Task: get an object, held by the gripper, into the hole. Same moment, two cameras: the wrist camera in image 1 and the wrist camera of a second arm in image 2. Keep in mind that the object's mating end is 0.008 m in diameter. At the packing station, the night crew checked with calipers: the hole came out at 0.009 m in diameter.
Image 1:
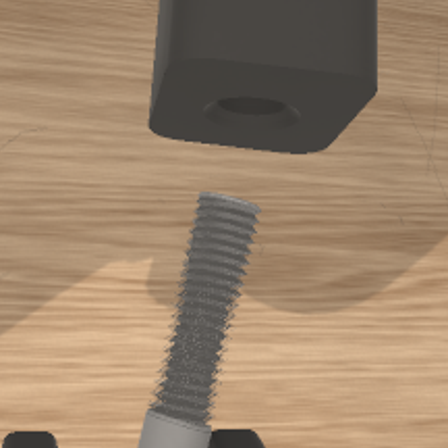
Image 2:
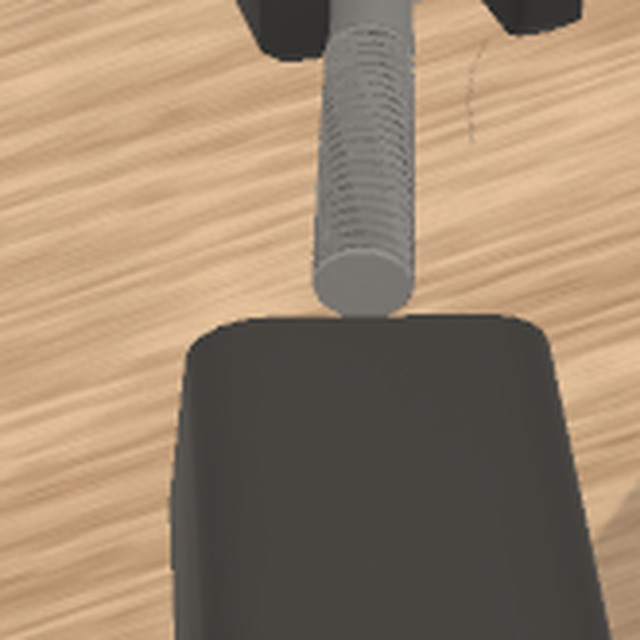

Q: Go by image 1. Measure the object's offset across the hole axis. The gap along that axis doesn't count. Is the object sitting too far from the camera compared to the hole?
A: No
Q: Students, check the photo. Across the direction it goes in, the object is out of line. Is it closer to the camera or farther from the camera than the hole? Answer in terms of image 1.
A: Closer
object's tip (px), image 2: (363, 286)
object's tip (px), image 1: (229, 200)
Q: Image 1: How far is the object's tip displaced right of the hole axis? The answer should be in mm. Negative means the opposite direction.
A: -2
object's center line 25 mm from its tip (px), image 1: (181, 410)
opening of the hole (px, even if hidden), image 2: (346, 442)
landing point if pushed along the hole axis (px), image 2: (382, 430)
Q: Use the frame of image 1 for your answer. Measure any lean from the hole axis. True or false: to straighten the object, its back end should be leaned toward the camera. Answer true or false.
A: true
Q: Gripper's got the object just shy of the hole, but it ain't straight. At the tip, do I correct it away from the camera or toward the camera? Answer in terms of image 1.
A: Away
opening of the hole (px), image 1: (251, 114)
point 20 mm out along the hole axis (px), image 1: (244, 271)
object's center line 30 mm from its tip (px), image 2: (369, 29)
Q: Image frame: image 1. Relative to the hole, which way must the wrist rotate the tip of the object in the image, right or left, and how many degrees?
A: Left, 10 degrees
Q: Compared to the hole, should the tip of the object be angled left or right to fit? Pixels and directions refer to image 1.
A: Left.
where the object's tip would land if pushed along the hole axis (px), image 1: (234, 108)
